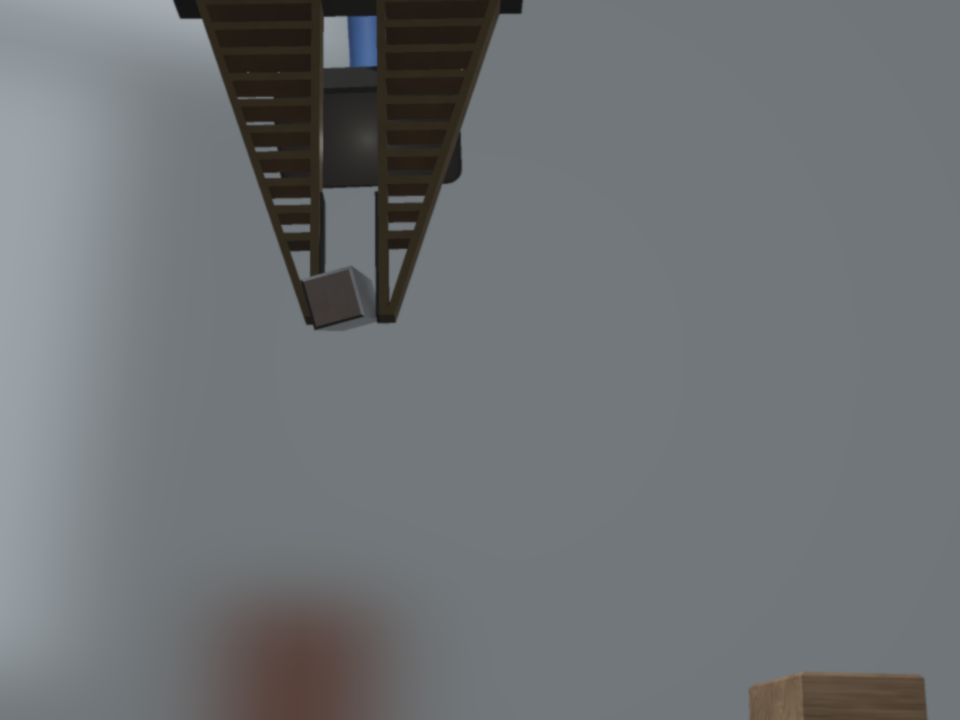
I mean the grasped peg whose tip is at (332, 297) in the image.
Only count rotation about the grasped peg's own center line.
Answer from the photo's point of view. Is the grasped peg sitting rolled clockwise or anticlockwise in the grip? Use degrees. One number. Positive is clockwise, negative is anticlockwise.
-14

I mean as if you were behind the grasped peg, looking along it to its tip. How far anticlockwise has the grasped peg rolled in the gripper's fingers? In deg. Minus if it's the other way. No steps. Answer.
-14

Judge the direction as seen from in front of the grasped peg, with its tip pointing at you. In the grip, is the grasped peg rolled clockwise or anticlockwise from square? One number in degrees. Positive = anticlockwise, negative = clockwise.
14
